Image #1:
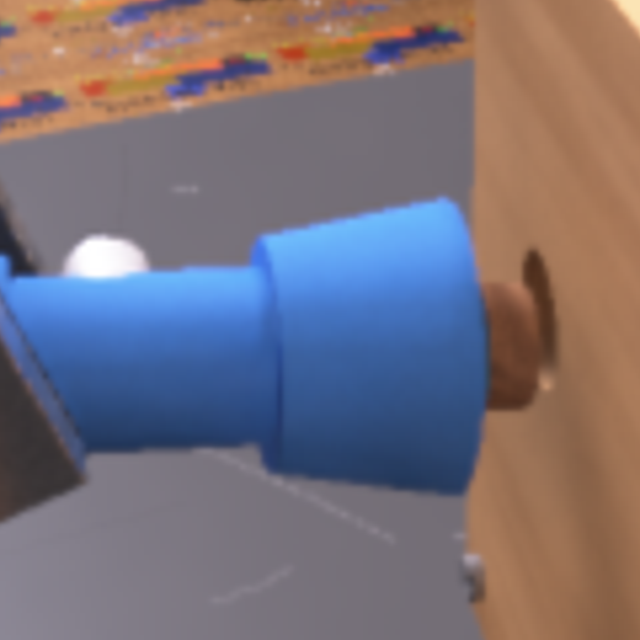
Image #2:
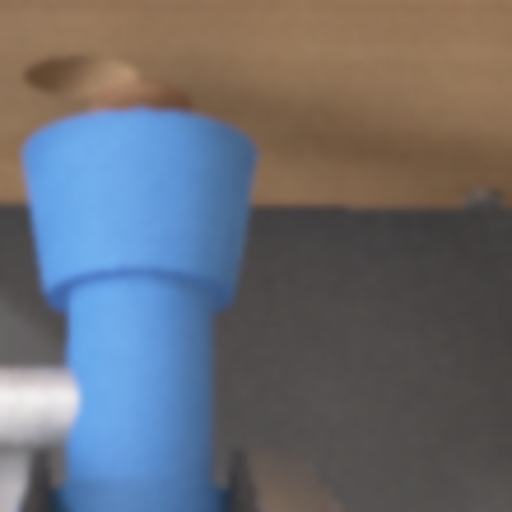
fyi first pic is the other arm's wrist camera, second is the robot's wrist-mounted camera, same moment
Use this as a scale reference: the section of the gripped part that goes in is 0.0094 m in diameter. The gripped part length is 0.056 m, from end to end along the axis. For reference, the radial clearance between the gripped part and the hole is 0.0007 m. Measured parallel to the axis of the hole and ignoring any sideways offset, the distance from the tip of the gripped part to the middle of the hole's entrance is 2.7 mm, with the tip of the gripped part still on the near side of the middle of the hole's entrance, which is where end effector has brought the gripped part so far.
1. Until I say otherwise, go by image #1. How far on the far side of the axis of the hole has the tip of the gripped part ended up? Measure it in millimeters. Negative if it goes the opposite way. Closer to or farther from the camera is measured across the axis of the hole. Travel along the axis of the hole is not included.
-5.4

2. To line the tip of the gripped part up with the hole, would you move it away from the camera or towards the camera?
away

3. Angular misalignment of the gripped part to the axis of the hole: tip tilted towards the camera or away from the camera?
away

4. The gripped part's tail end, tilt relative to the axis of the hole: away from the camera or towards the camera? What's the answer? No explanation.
towards

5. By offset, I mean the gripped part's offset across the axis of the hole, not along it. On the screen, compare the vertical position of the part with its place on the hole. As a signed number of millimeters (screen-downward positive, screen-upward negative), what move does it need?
-1.9 mm

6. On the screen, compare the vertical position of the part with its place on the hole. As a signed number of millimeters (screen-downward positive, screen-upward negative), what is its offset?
+1.9 mm
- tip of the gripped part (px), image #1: (523, 345)
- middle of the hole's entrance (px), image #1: (538, 318)
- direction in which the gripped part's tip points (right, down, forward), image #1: [0.99, -0.06, 0.11]
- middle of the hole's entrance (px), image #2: (80, 77)
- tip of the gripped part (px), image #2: (140, 100)
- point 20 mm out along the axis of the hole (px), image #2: (78, 284)
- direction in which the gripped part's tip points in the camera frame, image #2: [0.00, -0.96, 0.29]
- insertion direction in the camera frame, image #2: [0.00, -0.98, 0.22]
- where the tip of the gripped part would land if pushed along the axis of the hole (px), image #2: (140, 73)
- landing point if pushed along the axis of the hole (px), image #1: (558, 342)
